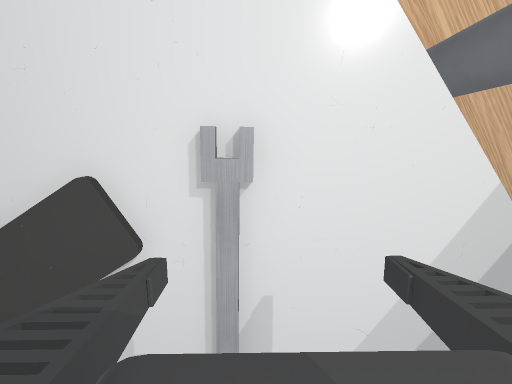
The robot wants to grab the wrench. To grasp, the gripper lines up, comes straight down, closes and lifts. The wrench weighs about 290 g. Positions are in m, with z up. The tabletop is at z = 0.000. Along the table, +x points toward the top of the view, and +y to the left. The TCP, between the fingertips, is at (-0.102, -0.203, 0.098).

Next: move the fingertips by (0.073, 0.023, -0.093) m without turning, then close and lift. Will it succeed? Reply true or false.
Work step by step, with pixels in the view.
Open fingertips: (169, 110) and (296, 109)
Their height above the table: 0.005 m
Way in: clear.
Between the pads: nothing. They close 0.006 m to the side of it.
Answer: false

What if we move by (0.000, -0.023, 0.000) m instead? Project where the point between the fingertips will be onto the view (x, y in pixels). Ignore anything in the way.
(332, 268)

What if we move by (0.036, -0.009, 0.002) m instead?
(301, 181)
